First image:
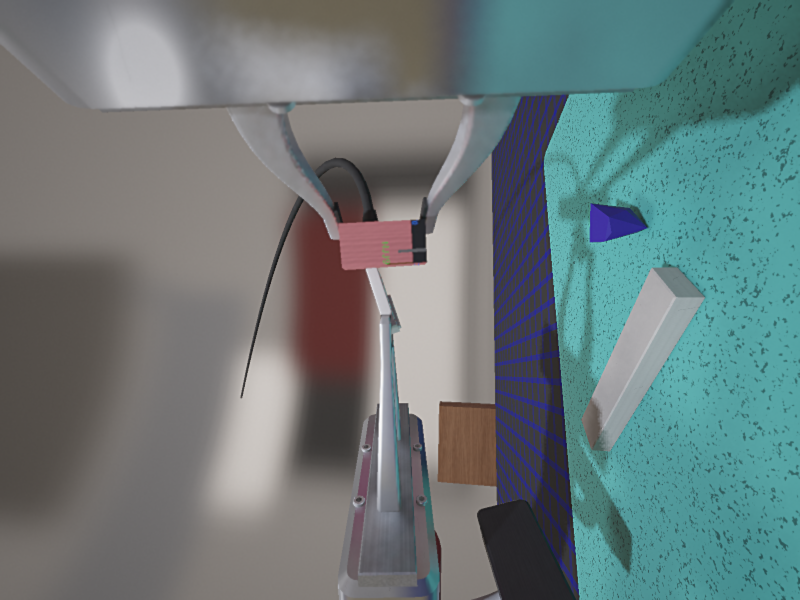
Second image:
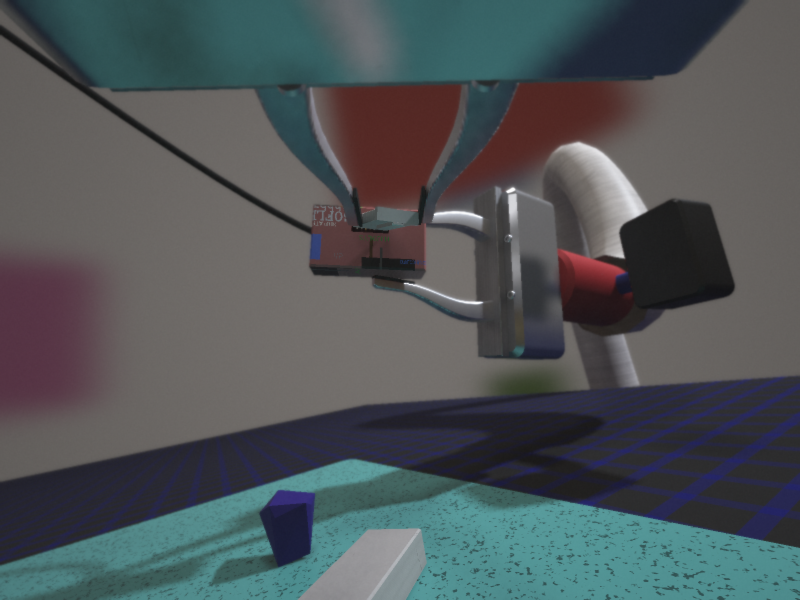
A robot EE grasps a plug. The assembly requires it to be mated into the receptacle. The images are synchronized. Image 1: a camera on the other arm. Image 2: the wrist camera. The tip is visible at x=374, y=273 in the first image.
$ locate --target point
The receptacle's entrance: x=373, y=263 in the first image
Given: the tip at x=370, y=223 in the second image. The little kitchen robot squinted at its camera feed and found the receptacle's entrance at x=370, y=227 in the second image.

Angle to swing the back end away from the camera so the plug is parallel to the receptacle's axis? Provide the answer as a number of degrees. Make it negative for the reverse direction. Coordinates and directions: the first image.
25.9
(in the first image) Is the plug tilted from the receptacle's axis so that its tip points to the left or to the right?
left
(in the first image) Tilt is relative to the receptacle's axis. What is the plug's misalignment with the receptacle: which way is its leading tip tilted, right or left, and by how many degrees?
Left, 13.4 degrees
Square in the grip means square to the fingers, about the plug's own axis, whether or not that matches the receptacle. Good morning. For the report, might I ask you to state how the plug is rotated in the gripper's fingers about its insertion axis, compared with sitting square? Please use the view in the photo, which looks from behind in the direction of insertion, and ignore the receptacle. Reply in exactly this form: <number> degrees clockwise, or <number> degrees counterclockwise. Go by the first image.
5.0 degrees clockwise
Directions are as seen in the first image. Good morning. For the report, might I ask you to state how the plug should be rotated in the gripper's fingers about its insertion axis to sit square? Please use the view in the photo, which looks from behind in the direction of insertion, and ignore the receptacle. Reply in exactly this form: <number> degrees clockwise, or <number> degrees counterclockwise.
5.0 degrees counterclockwise
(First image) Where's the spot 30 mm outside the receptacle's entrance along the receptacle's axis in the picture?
x=378, y=330
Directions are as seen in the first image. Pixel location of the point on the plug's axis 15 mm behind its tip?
x=384, y=305
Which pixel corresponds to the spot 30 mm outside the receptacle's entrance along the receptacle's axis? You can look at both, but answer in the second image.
x=370, y=195
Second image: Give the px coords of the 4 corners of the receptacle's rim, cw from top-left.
x=351, y=221, x=389, y=223, x=388, y=233, x=351, y=231
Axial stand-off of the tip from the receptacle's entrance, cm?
0.44 cm
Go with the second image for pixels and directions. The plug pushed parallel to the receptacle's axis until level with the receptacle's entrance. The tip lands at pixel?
x=370, y=227
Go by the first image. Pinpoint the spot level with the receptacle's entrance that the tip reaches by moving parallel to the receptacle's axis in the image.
x=373, y=263
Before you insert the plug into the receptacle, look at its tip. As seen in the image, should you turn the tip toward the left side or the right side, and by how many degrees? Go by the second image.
The right side, 24.7 degrees
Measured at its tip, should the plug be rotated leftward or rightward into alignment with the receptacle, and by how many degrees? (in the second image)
Rightward, 24.7°
